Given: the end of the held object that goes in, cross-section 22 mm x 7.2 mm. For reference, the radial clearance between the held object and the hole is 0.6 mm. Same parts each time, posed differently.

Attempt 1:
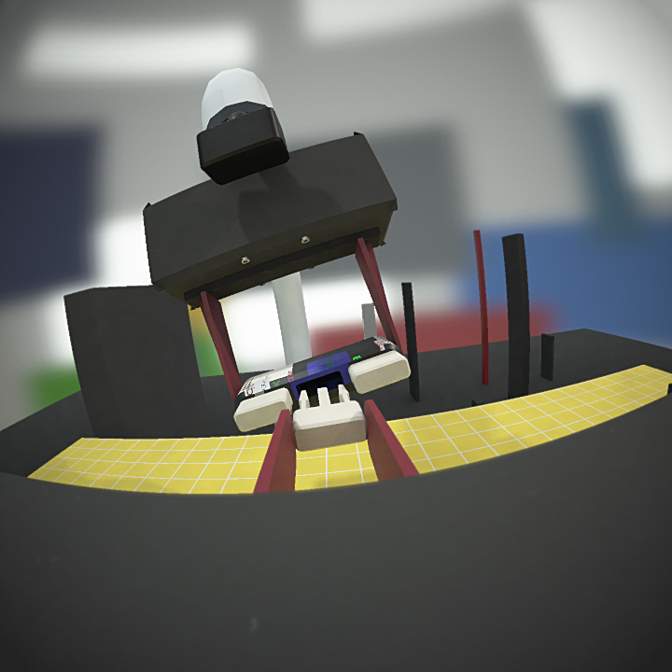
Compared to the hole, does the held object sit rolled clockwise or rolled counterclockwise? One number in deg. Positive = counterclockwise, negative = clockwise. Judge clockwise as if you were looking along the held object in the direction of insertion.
-10
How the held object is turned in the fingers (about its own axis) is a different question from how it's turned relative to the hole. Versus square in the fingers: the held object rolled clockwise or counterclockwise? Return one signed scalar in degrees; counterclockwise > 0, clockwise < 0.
3
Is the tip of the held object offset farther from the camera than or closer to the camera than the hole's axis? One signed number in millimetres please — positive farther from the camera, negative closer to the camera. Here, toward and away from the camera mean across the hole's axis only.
2
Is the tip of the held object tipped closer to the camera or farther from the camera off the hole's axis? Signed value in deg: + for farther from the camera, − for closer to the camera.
0
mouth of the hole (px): (320, 385)

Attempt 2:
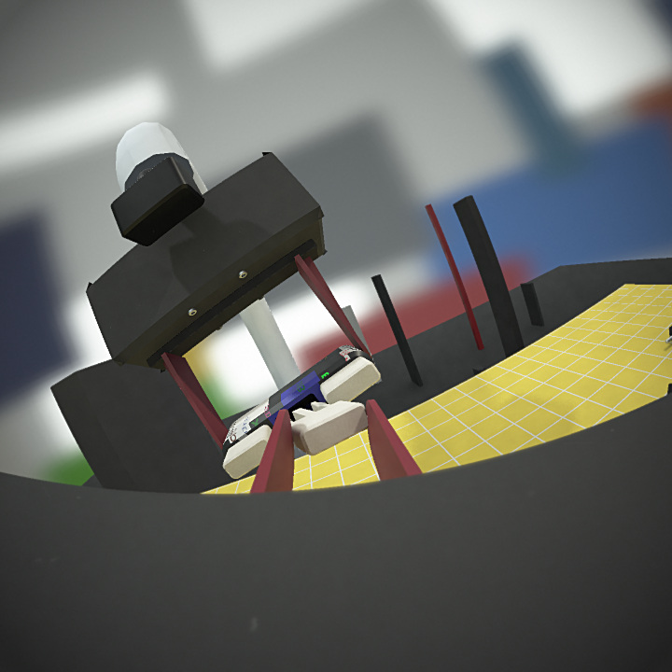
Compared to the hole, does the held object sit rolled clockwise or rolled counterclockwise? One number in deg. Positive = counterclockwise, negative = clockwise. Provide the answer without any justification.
-16
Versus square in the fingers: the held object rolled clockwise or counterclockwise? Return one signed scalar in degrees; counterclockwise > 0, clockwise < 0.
15
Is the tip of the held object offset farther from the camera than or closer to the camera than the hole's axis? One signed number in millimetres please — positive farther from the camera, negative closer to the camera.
0
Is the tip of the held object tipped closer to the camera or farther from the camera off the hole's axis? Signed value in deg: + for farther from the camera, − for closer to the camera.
9
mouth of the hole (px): (297, 412)

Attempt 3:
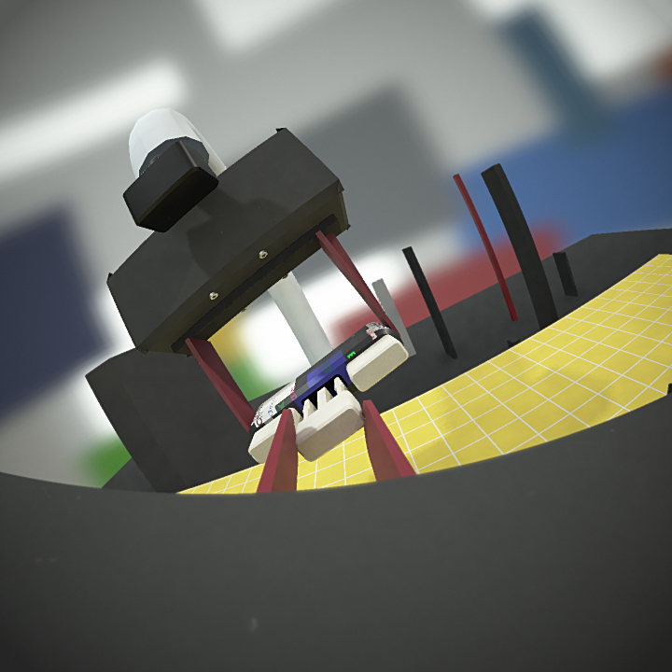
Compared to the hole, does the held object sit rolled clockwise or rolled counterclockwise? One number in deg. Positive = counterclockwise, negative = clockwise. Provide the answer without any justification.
0
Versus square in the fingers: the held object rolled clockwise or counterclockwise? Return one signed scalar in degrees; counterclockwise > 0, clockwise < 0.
32
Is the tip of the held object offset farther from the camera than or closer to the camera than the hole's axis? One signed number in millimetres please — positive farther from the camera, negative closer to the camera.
0
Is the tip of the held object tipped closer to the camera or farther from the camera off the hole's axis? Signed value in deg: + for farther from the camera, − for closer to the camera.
0
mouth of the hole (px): (324, 394)

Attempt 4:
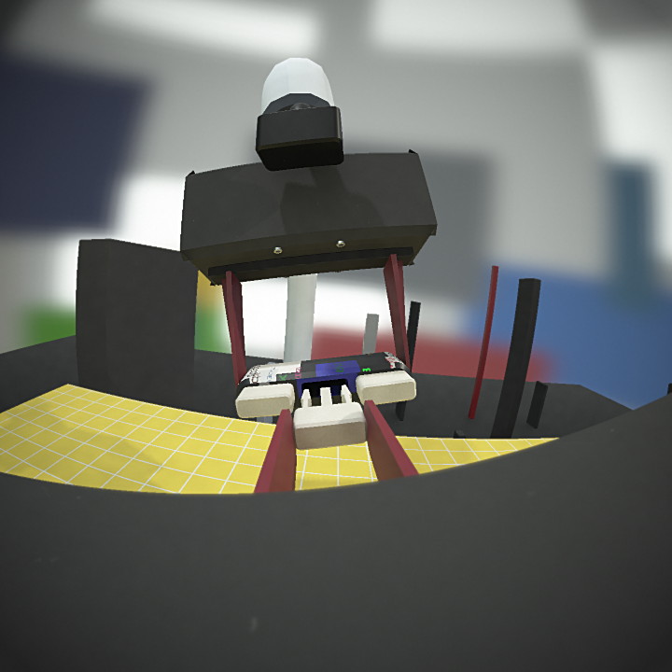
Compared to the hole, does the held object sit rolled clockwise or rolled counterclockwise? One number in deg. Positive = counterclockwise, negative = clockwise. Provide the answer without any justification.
0
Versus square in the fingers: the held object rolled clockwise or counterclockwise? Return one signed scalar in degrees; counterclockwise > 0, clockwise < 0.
0
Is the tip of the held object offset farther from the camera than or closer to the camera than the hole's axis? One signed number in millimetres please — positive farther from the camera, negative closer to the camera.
0
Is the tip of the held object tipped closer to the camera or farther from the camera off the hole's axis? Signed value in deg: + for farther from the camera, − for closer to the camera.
0
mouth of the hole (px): (325, 388)

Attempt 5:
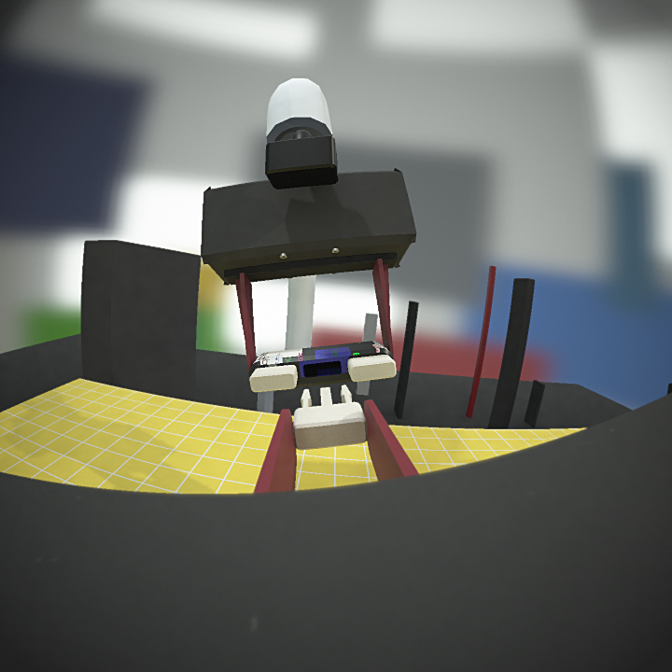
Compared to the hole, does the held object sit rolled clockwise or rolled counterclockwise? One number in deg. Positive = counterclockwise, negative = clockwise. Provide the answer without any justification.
0
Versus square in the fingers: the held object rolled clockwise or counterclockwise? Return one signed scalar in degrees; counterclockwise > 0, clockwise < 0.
0
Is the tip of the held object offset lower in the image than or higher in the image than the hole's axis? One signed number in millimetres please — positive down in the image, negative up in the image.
0
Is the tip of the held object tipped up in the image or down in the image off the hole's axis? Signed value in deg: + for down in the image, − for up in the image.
0
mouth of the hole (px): (322, 369)

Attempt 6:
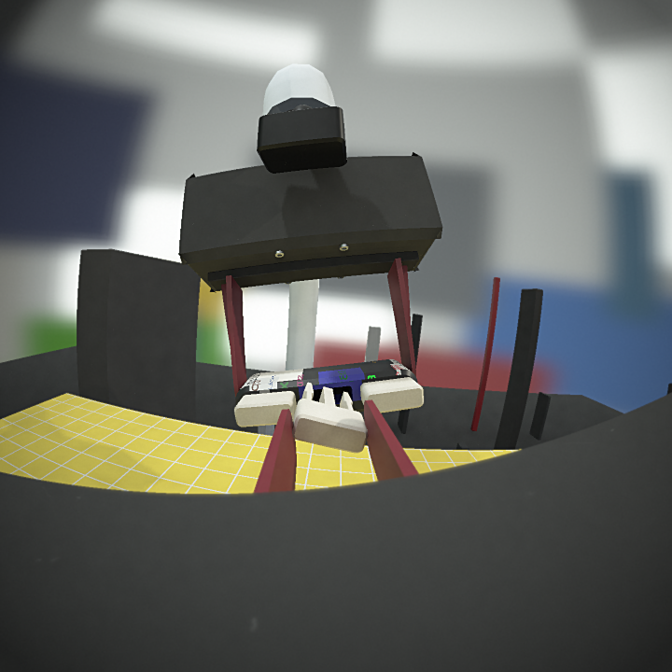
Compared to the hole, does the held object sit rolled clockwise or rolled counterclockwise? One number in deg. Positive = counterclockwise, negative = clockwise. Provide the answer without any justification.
-22
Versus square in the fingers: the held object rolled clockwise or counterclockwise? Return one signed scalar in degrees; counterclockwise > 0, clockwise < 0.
-22
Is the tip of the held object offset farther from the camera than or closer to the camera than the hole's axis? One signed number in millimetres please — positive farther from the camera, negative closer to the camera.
-2
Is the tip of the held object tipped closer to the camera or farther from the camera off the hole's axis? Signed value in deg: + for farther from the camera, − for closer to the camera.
-2
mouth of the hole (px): (328, 396)

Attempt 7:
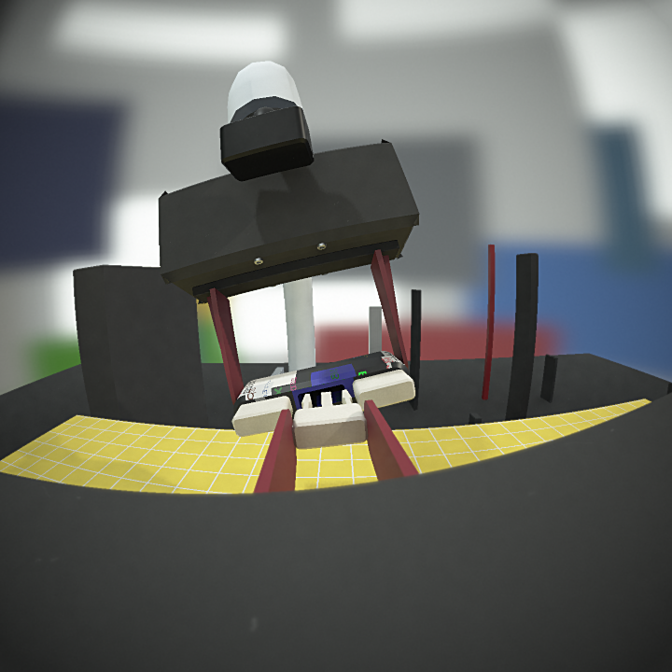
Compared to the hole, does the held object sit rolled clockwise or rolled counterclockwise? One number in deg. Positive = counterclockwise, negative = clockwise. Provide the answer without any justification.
-7
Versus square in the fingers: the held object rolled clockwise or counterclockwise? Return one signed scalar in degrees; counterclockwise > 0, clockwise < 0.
0
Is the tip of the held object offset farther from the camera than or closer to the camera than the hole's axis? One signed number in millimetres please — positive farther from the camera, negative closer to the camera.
0
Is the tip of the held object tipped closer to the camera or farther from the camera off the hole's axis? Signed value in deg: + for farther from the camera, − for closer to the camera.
4
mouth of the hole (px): (322, 397)
